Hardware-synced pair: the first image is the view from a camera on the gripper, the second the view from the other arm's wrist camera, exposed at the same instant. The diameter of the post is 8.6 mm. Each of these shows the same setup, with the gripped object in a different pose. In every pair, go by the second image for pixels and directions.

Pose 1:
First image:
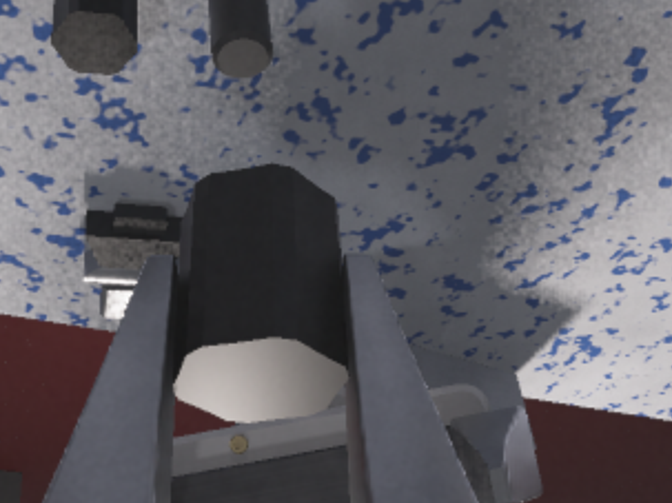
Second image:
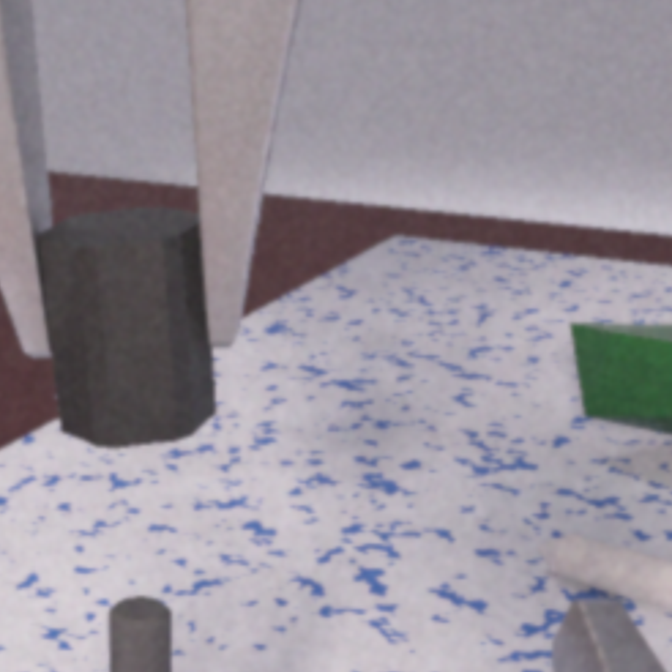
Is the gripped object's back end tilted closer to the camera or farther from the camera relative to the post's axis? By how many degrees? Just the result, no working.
Farther, 1°
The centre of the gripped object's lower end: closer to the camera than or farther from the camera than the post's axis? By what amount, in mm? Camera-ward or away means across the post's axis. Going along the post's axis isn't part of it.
Closer, 1.3 mm

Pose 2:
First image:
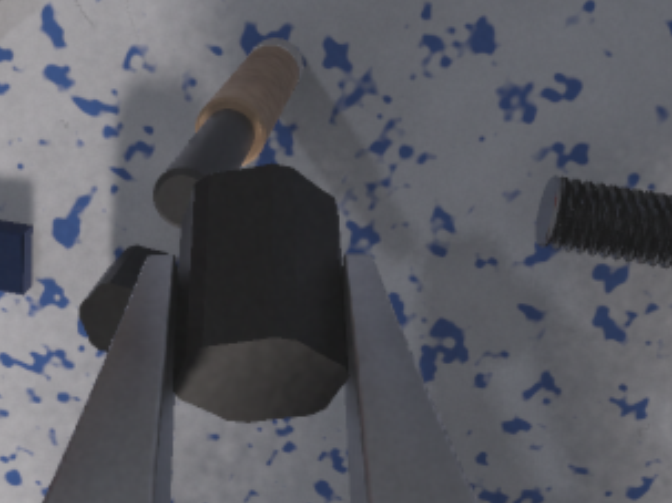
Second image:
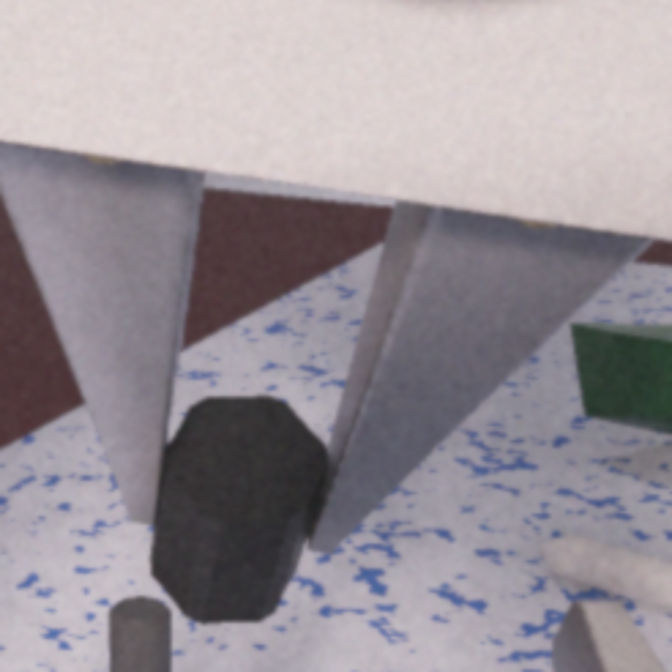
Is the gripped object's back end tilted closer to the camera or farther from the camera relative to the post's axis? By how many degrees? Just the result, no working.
Closer, 32°

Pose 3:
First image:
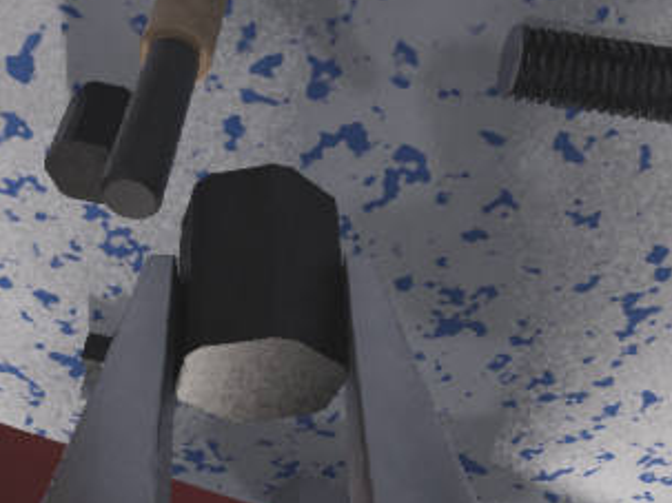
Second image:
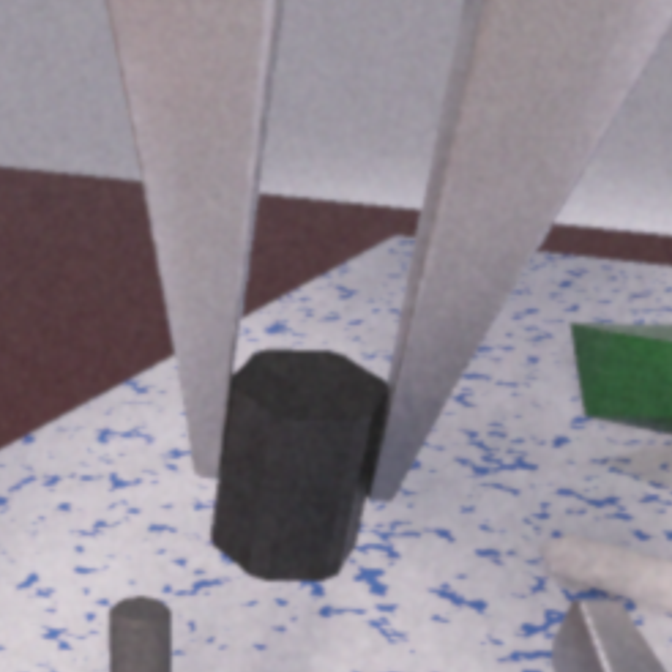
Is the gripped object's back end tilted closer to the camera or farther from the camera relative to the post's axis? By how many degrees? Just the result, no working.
Closer, 9°
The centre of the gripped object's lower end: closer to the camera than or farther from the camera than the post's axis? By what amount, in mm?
Farther, 4.5 mm

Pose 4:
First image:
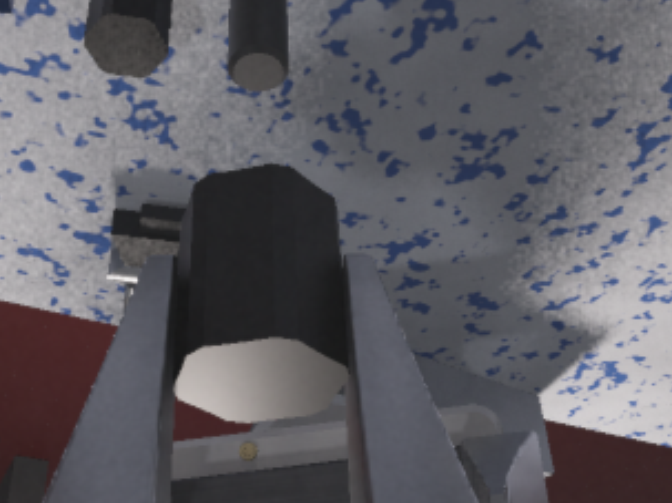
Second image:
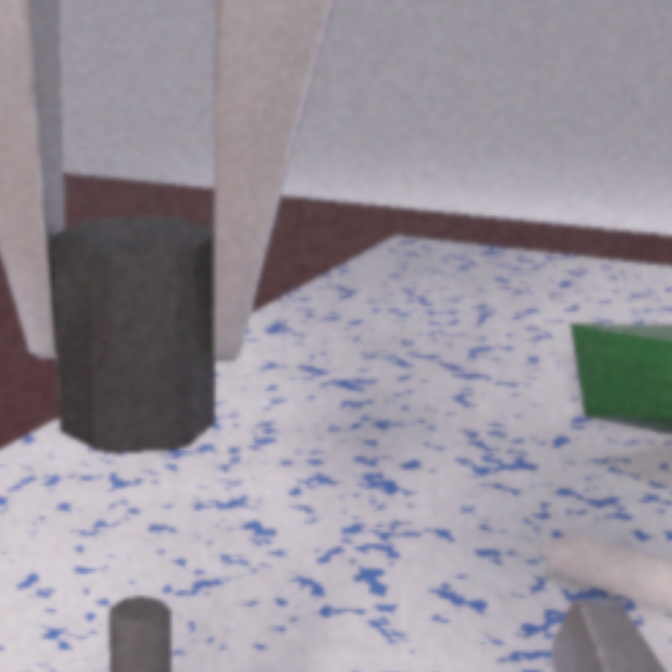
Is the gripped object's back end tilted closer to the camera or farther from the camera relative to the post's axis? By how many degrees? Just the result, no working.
0°
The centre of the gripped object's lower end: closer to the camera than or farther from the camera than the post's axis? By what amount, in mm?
Farther, 0.1 mm

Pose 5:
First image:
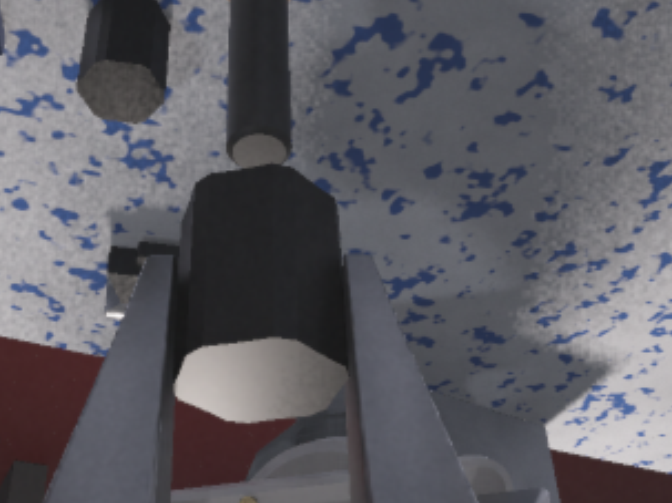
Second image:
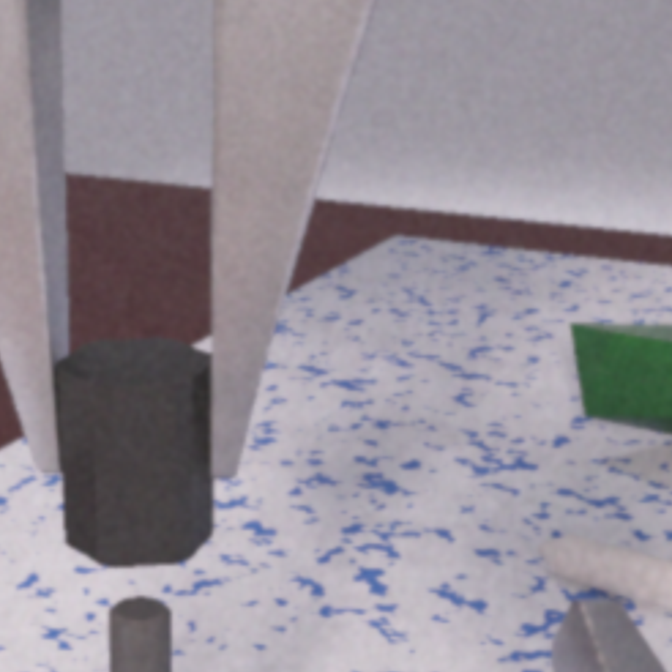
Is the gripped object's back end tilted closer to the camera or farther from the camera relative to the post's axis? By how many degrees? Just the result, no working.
0°
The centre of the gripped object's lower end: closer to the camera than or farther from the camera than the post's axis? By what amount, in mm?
0.0 mm
